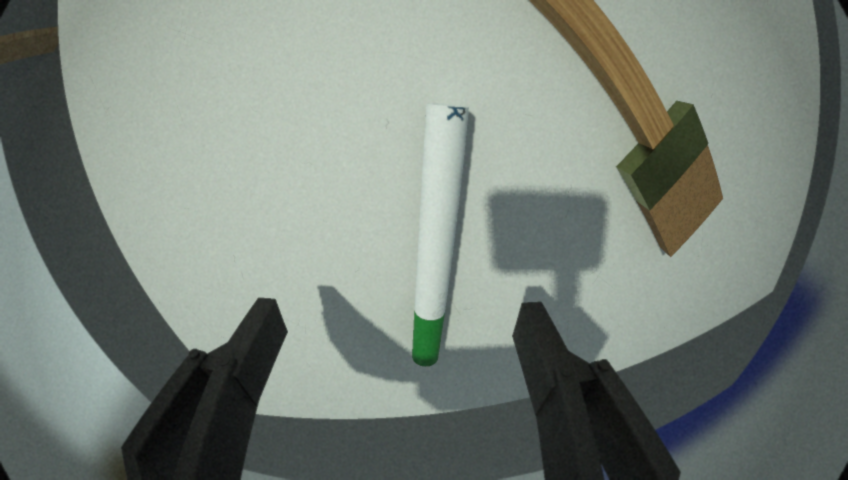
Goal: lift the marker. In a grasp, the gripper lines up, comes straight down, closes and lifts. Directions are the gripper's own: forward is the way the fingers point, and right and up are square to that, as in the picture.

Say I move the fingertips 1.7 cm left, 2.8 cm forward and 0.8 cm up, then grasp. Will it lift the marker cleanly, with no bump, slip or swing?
Yes

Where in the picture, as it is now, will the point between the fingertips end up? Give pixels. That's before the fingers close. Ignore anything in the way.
[362, 268]

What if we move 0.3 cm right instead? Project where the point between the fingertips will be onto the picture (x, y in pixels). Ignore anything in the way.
[402, 322]

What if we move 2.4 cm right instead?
[454, 322]
